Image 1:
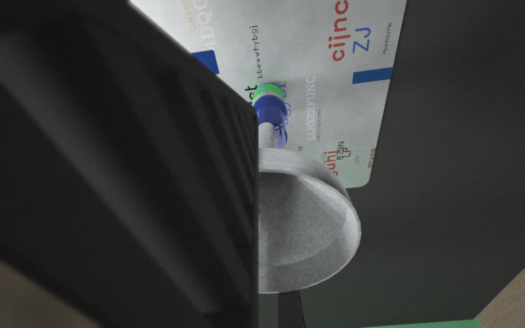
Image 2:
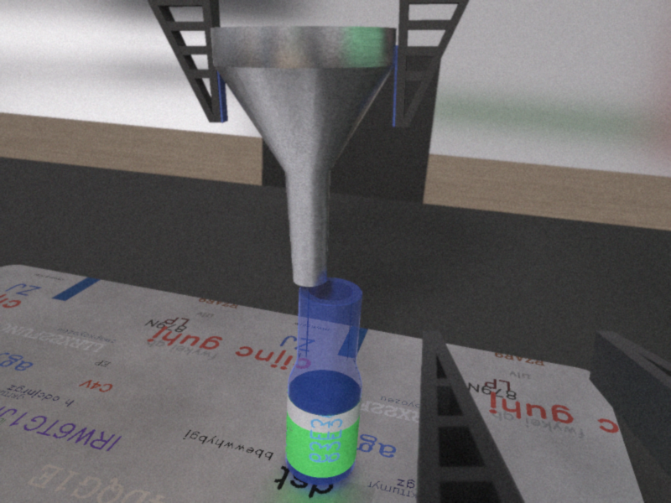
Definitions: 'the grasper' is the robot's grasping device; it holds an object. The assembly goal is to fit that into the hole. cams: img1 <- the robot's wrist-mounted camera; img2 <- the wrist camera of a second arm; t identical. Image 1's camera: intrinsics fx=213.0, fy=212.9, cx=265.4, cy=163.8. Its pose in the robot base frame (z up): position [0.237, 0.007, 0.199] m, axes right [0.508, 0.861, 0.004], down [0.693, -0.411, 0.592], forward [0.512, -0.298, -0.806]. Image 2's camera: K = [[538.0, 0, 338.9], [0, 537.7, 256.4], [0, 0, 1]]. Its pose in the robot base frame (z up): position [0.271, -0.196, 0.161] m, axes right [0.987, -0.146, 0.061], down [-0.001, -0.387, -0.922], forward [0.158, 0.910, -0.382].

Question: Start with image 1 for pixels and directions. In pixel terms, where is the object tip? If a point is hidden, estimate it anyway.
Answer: (266, 131)

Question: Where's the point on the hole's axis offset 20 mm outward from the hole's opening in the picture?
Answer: (270, 156)

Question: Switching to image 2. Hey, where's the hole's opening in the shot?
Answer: (330, 290)

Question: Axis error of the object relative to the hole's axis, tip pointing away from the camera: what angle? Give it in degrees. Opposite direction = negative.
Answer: -1

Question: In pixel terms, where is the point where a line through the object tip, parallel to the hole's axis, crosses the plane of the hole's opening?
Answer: (309, 288)

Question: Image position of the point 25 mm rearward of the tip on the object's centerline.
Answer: (308, 211)

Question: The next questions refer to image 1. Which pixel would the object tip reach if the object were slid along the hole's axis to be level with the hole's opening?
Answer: (266, 128)

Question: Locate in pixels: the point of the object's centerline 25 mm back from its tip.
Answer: (266, 151)

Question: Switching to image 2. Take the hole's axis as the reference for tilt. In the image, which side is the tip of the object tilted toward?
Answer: Right

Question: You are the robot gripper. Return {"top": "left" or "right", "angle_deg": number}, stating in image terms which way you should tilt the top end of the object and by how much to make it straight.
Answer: {"top": "right", "angle_deg": 3}

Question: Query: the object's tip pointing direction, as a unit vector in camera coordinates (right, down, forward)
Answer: [0.00, 0.93, 0.37]

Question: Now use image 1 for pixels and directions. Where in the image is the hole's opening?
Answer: (270, 138)

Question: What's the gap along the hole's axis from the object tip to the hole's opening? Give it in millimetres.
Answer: 4 mm

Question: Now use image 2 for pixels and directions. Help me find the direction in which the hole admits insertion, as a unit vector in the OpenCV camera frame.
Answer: [-0.06, 0.92, 0.38]

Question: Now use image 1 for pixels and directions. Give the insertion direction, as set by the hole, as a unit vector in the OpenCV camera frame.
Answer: [0.00, -0.59, 0.81]

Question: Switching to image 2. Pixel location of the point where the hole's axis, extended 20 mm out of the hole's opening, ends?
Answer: (334, 237)

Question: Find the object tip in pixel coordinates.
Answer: (310, 279)
